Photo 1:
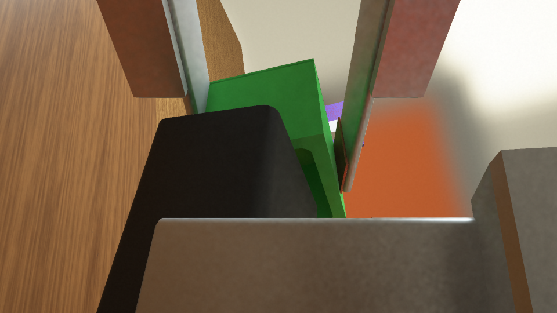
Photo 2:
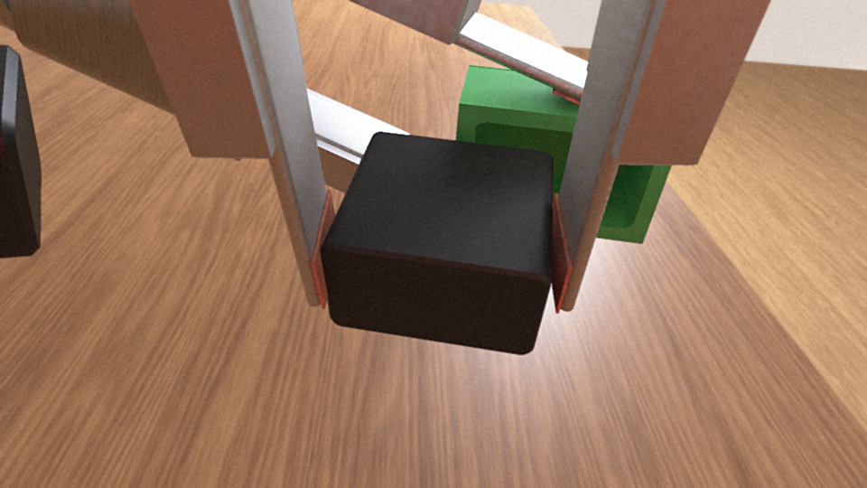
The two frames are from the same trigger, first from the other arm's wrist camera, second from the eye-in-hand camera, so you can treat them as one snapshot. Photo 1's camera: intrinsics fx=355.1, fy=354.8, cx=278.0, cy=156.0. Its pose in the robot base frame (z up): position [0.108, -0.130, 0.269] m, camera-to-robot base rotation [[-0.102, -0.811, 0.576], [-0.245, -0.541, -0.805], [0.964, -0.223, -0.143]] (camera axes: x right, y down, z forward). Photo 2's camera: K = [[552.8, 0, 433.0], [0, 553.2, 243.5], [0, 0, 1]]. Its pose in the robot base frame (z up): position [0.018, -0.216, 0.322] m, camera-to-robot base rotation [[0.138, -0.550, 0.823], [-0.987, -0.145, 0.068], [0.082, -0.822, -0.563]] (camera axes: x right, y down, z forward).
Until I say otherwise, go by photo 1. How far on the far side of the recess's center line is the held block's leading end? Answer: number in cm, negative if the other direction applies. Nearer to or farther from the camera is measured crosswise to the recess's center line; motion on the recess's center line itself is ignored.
-2.7

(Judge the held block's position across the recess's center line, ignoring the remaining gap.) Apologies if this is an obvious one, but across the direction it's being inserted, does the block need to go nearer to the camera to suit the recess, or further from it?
further

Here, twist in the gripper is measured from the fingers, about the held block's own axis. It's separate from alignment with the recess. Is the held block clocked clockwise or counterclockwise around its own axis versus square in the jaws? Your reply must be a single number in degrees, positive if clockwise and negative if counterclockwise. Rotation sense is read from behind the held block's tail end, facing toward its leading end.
2
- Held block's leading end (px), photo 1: (250, 169)
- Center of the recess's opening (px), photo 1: (281, 195)
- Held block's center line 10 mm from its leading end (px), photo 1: (245, 202)
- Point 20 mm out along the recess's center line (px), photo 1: (284, 251)
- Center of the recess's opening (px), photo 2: (556, 178)
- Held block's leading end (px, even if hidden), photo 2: (458, 181)
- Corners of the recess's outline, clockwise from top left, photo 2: (473, 120), (662, 143), (631, 230), (464, 208)
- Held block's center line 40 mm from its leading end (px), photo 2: (436, 280)
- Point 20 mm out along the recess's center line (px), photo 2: (558, 216)
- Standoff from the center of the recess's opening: 0.6 cm
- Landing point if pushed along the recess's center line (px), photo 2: (460, 171)
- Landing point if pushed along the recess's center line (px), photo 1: (250, 152)
